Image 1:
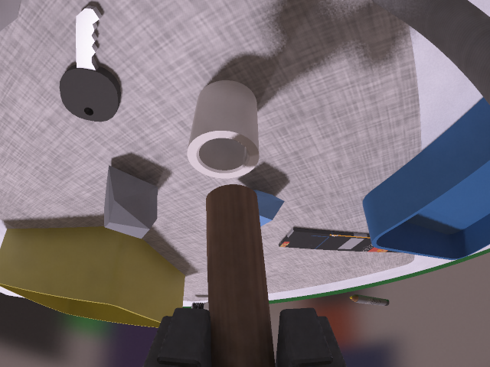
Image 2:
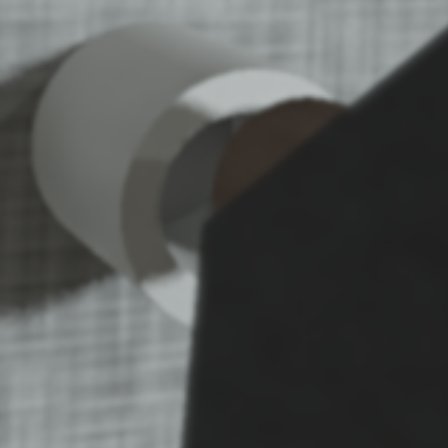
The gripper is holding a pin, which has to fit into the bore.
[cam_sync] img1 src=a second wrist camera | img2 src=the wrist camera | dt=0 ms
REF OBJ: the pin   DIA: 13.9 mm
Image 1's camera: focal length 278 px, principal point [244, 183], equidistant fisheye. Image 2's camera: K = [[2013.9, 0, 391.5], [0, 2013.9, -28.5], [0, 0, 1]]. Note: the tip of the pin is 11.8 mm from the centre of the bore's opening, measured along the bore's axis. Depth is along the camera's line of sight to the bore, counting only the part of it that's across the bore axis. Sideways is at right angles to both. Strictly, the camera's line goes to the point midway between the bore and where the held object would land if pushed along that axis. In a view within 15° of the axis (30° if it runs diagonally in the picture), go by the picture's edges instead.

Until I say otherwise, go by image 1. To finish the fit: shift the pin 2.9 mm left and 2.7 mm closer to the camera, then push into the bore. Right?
Not yet. Tilt the pin's tail end 5° left and 2° closer to the camera, pivoting on its tip. Then make that move, and slide it straight in.
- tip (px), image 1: [231, 196]
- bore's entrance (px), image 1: [223, 156]
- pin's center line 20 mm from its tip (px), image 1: [236, 267]
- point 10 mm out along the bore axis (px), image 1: [221, 184]
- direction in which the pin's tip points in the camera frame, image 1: [-0.08, -0.84, 0.54]
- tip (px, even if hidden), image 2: [299, 189]
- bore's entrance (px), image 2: [249, 202]
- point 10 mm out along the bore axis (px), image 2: [299, 234]
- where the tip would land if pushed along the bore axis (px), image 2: [239, 154]
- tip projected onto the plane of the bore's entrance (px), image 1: [232, 163]
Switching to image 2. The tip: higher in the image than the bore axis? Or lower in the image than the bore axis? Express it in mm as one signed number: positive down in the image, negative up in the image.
-2.8
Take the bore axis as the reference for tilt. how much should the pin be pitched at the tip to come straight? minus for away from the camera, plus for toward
+5°
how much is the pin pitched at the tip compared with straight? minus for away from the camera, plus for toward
-5°
